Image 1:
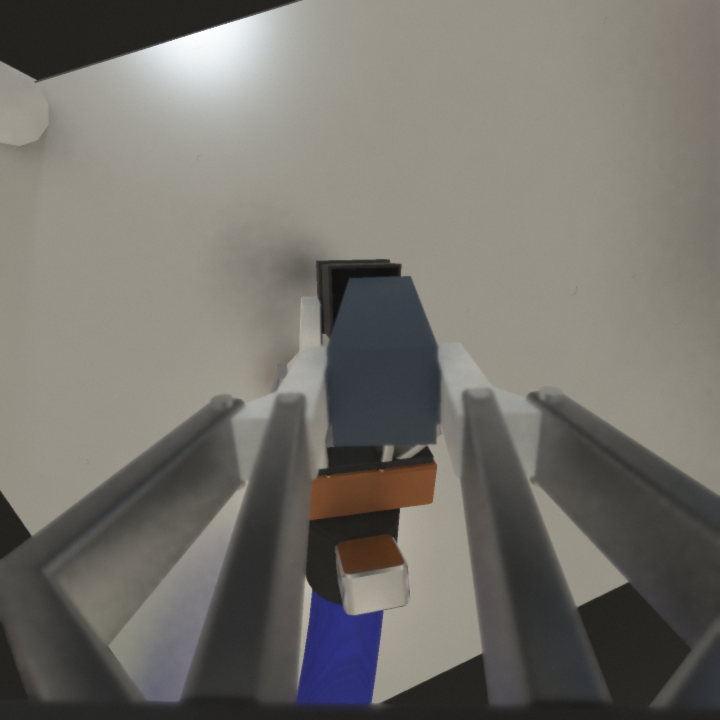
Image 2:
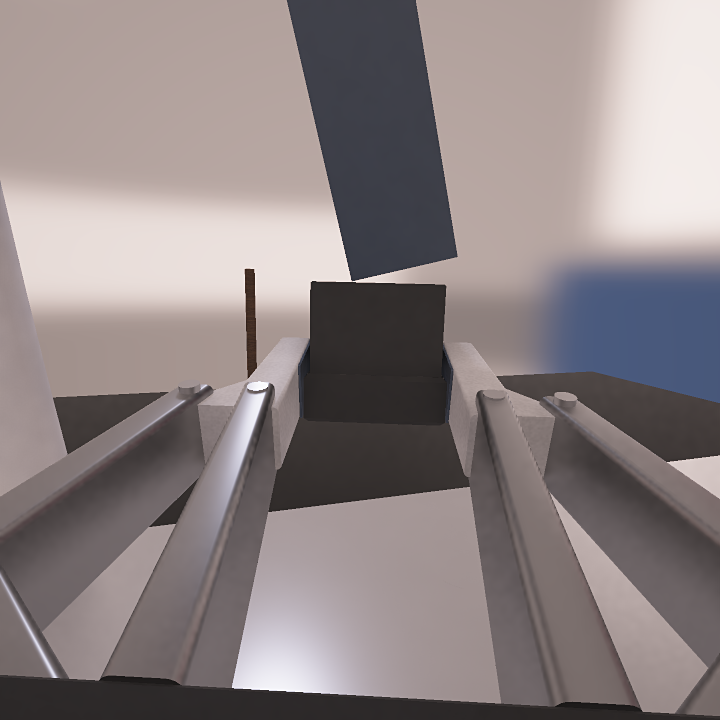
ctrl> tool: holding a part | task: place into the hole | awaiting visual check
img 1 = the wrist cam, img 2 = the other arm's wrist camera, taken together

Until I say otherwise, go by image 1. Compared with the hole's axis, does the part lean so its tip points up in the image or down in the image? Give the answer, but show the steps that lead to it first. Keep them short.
Tip at (380, 307)
50 mm back along its center line: (381, 338)
If it were straight, that would be at (413, 323)
The difference has a component of 15.4 px down in the image
At about 2.59 px/mm, that's 15.4 / 2.59 = 5.9 mm
Its back end leans asin(5.9 / 50) = 7° that way, so its tip points up in the image
Answer: Up
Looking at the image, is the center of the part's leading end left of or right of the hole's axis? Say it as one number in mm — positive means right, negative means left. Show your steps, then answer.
Tip at (380, 307), hole at (365, 302)
Gap along the axis ≈ 5.3 mm
Pushed straight in, it lands at (378, 305)
Its miss has a component of 12.3 px right
Scale that way ≈ 1.97 px/mm
Offset = 12.3 / 1.97 = 6.2 mm
Answer: 6.2
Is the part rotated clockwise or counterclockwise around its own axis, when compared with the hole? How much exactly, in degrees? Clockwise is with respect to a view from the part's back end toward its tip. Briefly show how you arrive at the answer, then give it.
Across its tip, its midline runs from (350, 308) to (410, 306)
Matched to the hole, that would run from (350, 306) to (410, 307)
So it's rolled about 2° counterclockwise
Answer: Counterclockwise, 2 degrees
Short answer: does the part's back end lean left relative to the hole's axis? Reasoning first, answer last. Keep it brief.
Tip at (380, 307)
50 mm back along its center line: (381, 338)
If it were straight, that would be at (413, 323)
The difference has a component of 30.4 px left
At about 2.53 px/mm, that's 30.4 / 2.53 = 12.0 mm
Its back end leans asin(12.0 / 50) = 14° that way, so its tip points right
Answer: Yes
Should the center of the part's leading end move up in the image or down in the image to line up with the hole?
Up
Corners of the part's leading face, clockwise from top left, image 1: (349, 278), (410, 275), (410, 334), (352, 336)
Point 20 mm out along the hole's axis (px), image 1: (375, 307)
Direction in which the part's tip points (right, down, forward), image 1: [0.04, -0.35, 0.93]
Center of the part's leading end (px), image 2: (399, 265)
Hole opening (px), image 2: (378, 282)
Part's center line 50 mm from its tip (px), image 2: (362, 81)
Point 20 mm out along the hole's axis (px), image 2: (380, 214)
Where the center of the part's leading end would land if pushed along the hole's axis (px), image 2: (398, 283)
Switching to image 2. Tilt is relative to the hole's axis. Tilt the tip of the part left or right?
Left
